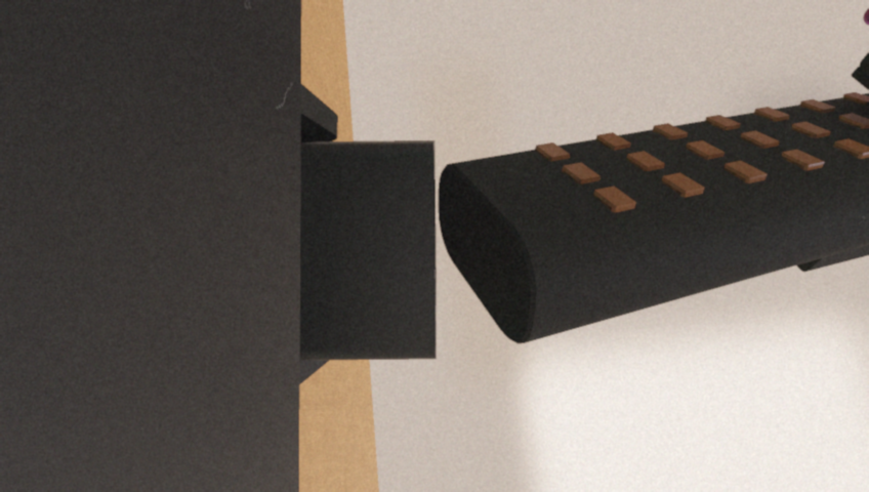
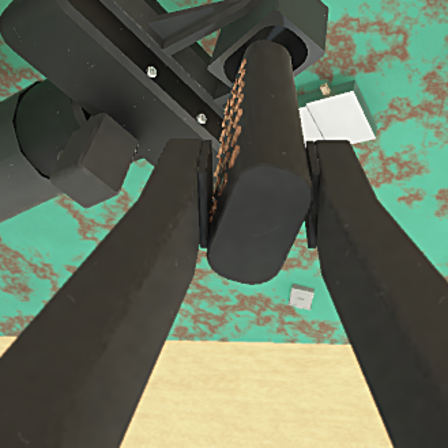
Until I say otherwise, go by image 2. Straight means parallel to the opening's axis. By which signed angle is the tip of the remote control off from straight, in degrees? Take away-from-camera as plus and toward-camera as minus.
+20.7°

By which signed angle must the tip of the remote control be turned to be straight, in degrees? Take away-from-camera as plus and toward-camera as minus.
-20.7°

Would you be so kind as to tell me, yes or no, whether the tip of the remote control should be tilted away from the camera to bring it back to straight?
No

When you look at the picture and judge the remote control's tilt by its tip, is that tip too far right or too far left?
The tip is too far left.

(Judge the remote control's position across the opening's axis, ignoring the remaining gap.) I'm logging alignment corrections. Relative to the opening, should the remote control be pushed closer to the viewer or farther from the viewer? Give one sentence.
It should be pushed closer to the viewer.

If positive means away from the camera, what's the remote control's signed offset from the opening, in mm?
+5 mm

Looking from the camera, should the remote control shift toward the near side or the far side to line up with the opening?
Near side

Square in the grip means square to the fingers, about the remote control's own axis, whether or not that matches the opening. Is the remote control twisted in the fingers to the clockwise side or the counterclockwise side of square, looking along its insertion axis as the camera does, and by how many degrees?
the clockwise side, 19.8 degrees

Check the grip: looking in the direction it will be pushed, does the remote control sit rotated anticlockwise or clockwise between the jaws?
It sits rotated clockwise between the jaws.

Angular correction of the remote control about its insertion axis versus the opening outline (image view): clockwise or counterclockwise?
clockwise
